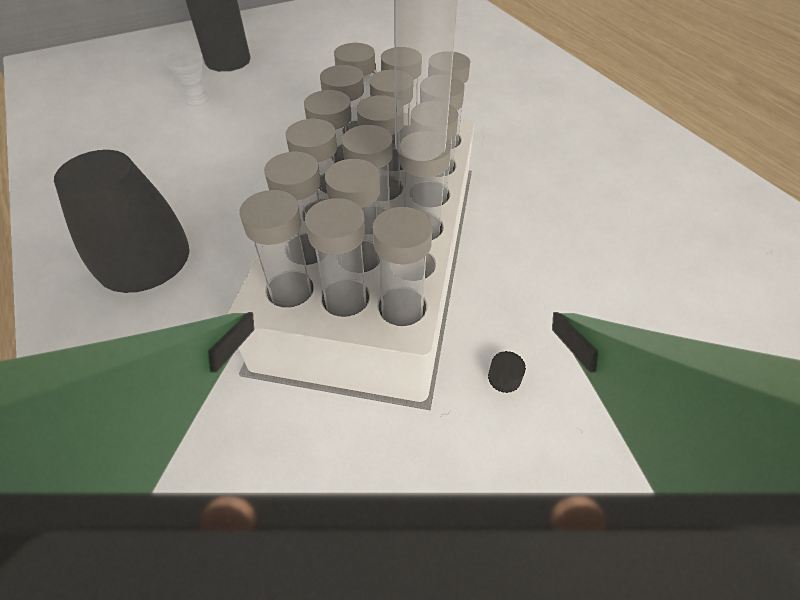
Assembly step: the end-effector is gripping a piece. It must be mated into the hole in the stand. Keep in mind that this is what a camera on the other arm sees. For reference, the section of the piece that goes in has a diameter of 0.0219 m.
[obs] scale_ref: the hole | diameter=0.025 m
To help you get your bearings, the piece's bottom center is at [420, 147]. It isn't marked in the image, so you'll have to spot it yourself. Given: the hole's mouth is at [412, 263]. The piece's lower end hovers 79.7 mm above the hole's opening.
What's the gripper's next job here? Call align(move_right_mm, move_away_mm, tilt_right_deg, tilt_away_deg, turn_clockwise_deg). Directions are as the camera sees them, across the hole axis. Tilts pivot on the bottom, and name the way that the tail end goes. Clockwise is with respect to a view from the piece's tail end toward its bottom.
align(-2.0, 5.3, 0, 0, 0)
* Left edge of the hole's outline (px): [390, 262]
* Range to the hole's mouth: 28.4 cm
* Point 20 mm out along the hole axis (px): [413, 237]
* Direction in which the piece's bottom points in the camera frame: [0.00, 0.64, 0.77]
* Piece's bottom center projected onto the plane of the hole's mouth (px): [416, 270]
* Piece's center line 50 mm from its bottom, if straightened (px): [424, 27]
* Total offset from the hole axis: 5.7 mm
